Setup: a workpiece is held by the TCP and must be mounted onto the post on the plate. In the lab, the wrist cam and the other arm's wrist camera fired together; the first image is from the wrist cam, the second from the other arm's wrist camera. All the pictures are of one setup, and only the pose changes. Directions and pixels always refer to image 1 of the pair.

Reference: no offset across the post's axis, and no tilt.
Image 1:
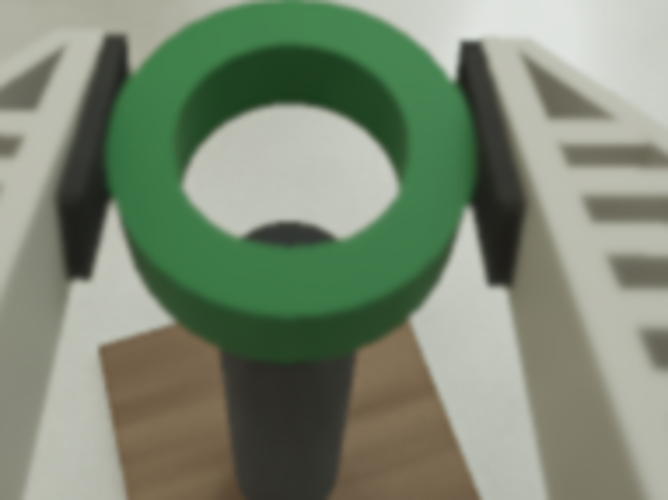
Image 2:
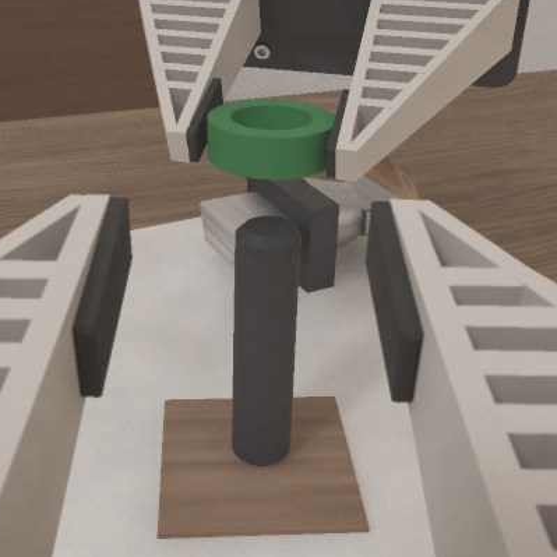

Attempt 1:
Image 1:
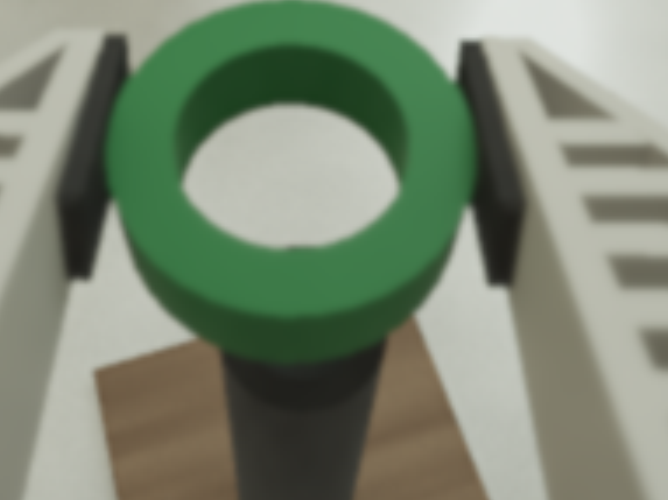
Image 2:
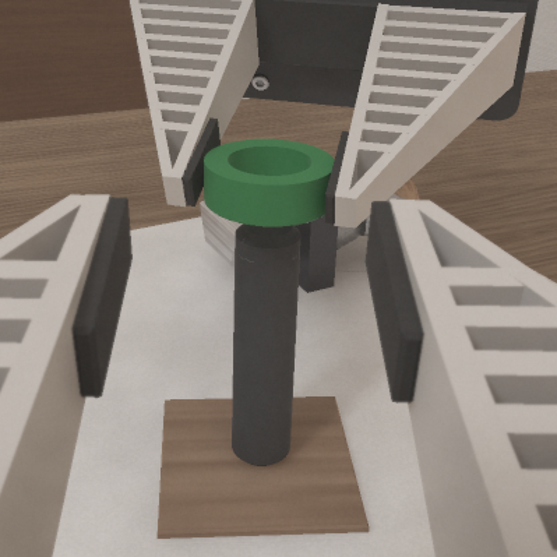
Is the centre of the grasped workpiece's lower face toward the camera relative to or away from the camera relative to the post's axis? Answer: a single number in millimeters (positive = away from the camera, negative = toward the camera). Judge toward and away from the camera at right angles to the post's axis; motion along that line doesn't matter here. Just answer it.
+6

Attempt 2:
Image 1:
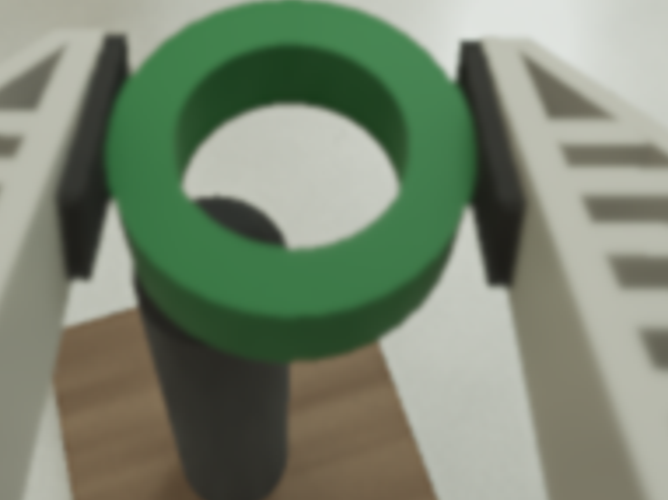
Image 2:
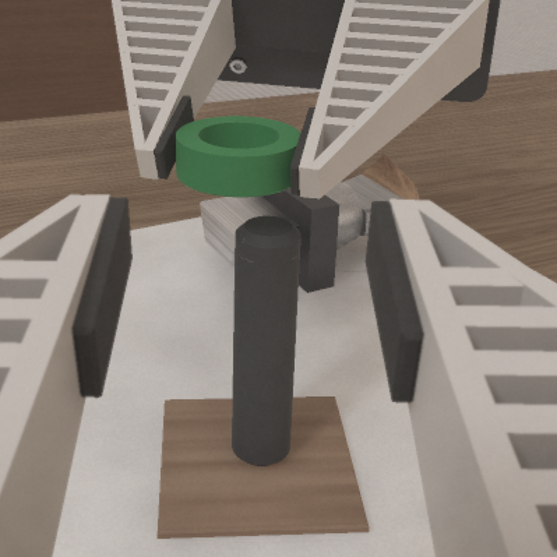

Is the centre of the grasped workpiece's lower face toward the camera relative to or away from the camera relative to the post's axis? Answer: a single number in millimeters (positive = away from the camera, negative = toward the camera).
-1

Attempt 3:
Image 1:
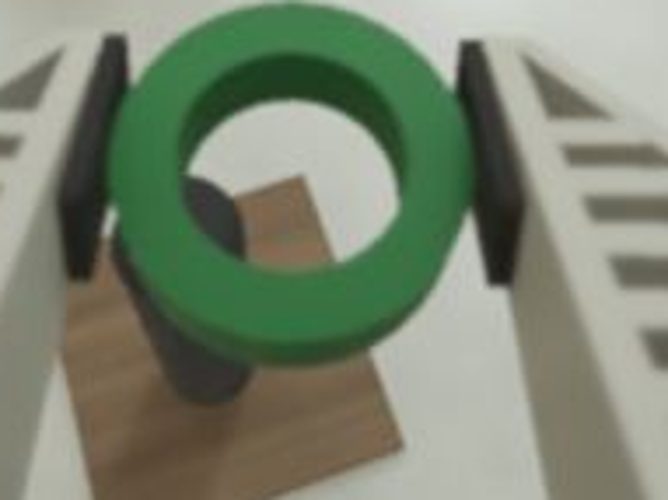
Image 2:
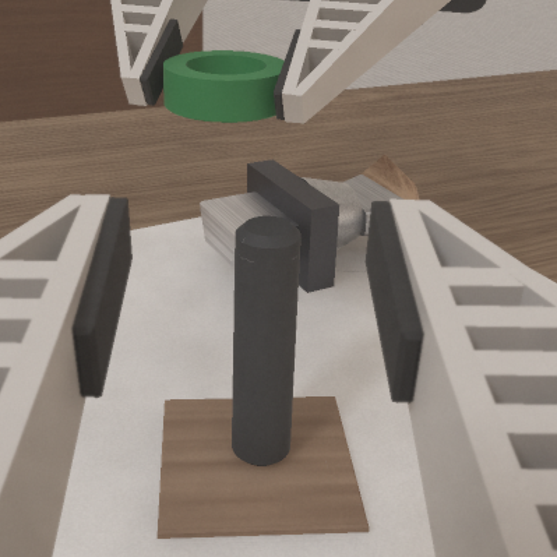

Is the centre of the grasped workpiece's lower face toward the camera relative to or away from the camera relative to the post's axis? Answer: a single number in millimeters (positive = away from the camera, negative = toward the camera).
-8

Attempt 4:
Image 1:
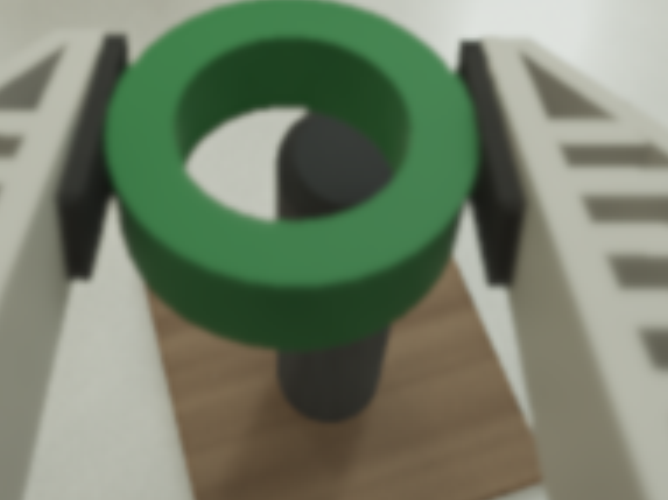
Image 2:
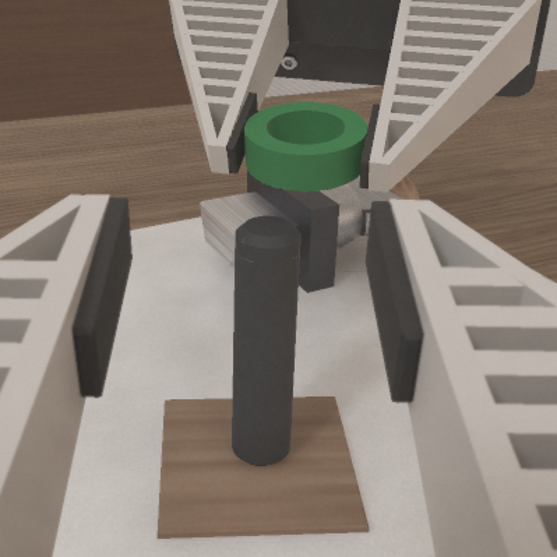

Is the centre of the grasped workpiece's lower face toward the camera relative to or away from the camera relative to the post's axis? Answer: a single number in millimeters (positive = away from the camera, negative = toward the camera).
-11

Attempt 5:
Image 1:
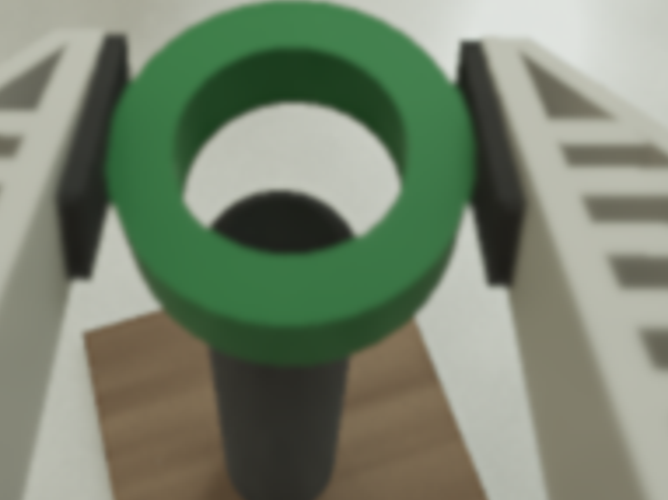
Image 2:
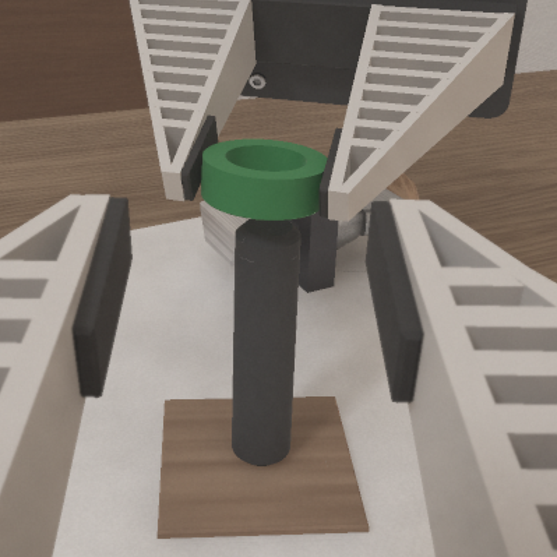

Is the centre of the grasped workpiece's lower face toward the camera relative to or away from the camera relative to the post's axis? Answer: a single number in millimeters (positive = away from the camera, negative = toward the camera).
+1
